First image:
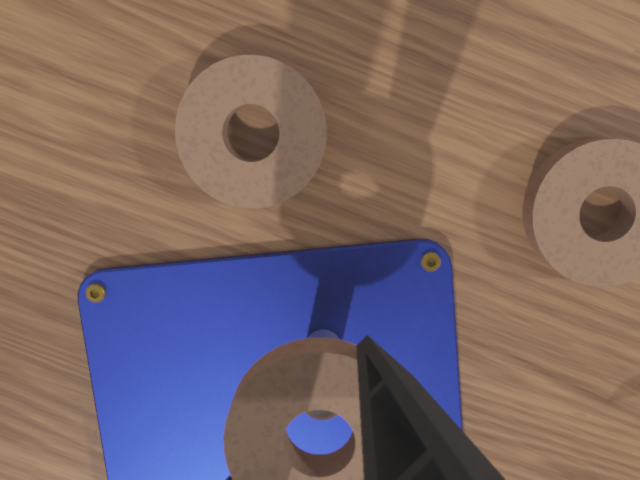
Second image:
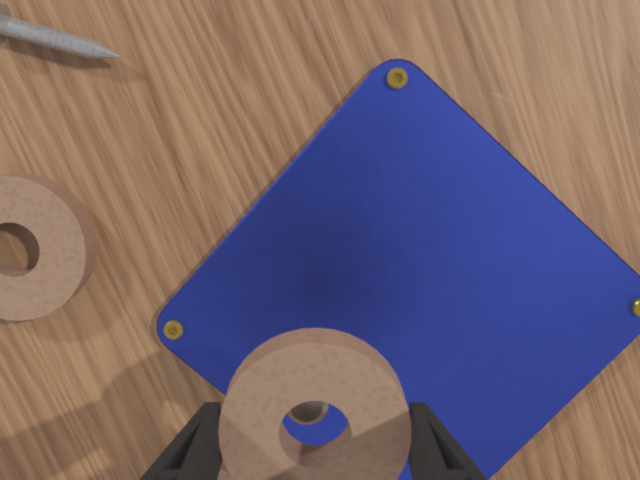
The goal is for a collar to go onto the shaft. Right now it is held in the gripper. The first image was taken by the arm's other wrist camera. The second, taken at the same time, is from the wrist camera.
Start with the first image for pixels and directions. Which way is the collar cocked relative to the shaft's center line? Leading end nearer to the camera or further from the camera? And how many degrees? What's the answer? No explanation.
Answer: 0°
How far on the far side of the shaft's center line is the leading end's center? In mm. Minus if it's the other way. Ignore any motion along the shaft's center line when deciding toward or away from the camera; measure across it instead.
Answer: +2
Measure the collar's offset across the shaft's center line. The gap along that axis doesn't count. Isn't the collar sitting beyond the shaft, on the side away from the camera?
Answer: Yes
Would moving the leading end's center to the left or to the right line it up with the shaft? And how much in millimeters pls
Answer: right, 1 mm
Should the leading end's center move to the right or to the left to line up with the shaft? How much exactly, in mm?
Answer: right, 1 mm
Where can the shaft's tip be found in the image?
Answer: [322, 402]
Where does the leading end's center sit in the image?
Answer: [319, 422]
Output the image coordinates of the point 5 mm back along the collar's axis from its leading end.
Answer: [319, 434]
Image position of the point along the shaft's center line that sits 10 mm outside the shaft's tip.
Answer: [322, 424]
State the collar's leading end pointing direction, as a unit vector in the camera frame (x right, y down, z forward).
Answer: [0.01, -0.18, 0.98]
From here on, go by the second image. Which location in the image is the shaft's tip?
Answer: [306, 406]
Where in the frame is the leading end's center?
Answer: [315, 413]
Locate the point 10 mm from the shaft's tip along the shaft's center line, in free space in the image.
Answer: [305, 429]
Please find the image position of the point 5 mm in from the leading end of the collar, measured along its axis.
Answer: [315, 425]
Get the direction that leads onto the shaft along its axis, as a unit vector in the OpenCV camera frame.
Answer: [0.00, -0.20, 0.98]
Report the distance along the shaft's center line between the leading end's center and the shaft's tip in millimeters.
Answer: 5 mm
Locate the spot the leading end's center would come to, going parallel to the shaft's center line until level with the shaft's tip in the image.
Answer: [315, 402]
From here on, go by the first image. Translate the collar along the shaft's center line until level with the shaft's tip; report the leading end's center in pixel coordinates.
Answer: [319, 411]
